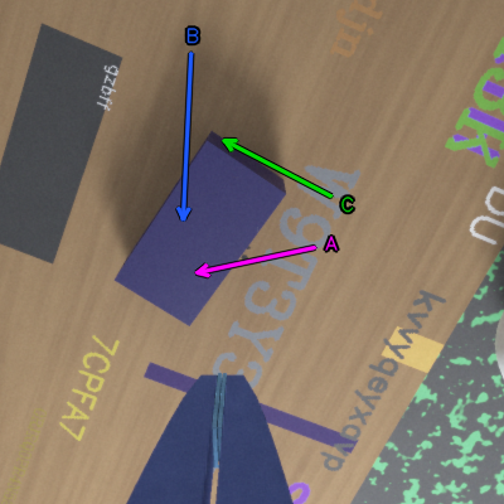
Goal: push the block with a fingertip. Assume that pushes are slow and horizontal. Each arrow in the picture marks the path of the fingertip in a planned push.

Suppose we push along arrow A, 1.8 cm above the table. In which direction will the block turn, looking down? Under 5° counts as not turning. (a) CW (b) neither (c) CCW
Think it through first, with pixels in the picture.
The push goes from (314, 247) to (197, 272).
In the picture, it goes mostly left.
The center of mass is at (200, 228).
The push's line passes below the center of mass.
Pushing left, below the center of mass, turns it clockwise.
Answer: a
